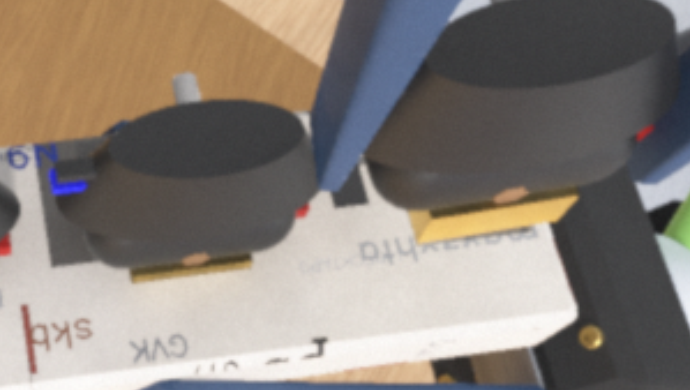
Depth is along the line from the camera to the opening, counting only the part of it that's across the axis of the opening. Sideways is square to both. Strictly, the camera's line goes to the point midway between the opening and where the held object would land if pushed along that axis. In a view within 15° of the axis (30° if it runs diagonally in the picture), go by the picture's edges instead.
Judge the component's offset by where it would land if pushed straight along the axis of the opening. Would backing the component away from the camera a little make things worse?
No
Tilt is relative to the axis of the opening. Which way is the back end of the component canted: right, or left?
It's canted left.
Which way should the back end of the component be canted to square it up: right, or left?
It should be canted right.
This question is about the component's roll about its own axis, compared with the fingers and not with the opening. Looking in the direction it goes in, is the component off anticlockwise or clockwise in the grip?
anticlockwise
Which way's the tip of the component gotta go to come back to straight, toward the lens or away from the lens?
Toward
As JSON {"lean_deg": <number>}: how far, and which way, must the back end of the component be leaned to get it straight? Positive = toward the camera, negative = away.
{"lean_deg": -5}
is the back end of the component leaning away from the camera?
no
